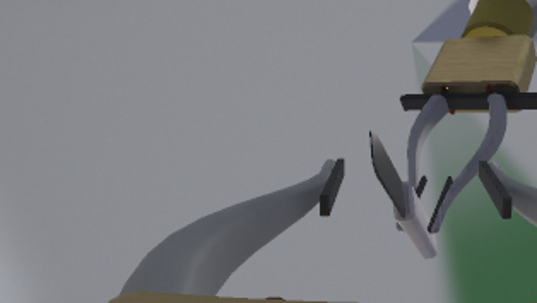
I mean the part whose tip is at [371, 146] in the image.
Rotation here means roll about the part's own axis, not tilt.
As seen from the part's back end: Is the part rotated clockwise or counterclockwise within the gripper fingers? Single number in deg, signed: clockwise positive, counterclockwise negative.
17
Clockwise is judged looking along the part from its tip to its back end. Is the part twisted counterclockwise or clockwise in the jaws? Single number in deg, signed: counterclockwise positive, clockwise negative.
17
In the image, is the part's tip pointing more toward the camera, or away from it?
Toward
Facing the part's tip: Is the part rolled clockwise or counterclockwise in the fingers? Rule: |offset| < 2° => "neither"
Counterclockwise
